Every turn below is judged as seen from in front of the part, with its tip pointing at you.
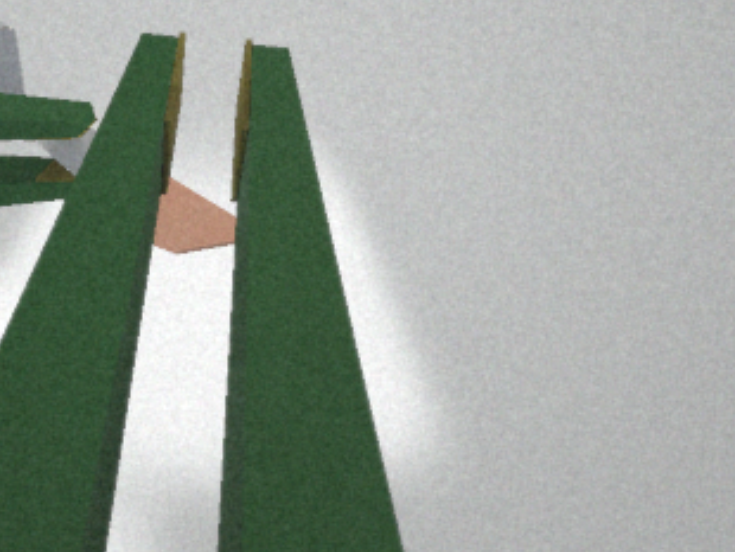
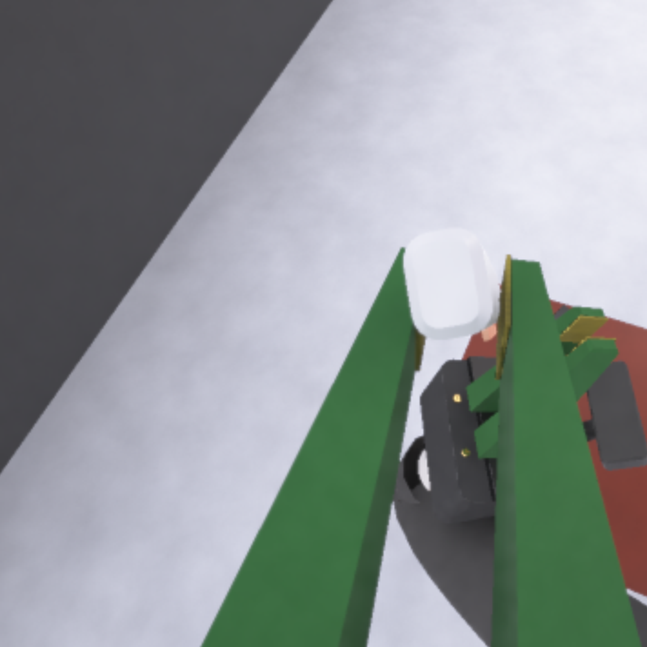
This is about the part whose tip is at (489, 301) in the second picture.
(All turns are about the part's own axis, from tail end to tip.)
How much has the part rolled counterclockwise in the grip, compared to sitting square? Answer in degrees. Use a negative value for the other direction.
-15.8
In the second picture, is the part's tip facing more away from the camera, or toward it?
Away
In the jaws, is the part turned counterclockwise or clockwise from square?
Clockwise
